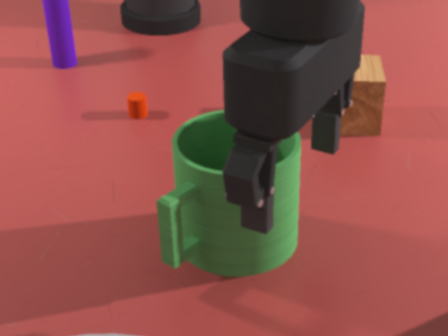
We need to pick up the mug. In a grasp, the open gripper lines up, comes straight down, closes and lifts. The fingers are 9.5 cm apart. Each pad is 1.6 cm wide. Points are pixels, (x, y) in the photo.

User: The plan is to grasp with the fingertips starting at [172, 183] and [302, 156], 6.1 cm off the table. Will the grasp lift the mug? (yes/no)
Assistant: yes
